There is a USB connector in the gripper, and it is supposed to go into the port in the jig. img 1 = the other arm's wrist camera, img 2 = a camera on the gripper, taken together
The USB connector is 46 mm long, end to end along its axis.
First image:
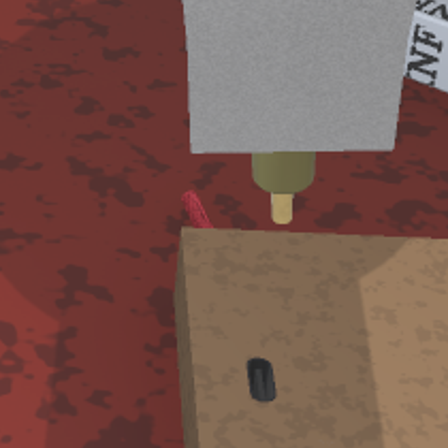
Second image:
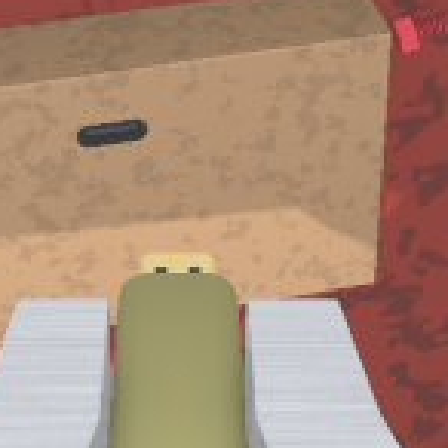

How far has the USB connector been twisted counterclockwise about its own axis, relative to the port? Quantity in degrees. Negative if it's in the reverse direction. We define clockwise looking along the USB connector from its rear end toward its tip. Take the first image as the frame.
-3
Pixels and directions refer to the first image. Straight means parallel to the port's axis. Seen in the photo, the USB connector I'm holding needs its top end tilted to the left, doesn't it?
No
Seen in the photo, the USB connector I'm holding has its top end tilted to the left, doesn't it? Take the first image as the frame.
Yes
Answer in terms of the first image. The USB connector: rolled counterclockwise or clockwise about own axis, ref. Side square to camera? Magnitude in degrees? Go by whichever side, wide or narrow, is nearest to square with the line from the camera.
counterclockwise, 3°
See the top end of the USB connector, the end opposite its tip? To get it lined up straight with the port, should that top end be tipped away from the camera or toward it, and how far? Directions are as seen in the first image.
Away from the camera, 11 degrees.
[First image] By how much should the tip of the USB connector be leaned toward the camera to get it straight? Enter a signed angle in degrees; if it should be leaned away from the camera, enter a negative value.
11°
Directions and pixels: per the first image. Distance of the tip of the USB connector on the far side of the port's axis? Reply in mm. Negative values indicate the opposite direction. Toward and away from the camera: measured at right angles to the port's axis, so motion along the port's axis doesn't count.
4
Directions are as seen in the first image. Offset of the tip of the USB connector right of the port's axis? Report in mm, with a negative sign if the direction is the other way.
-1
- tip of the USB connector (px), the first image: (281, 202)
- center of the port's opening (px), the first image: (261, 379)
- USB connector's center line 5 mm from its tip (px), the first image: (282, 173)
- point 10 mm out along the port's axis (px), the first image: (270, 321)
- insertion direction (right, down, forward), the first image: [-0.06, 0.82, 0.57]
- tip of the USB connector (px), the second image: (177, 261)
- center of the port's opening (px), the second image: (112, 133)
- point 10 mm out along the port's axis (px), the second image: (123, 180)
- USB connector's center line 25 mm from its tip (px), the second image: (177, 412)
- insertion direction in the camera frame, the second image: [-0.18, -0.58, 0.80]
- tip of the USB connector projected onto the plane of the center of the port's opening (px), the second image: (141, 127)
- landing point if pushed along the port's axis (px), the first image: (257, 362)
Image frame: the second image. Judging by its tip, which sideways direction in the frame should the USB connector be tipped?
Left
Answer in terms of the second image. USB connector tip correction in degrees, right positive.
-9
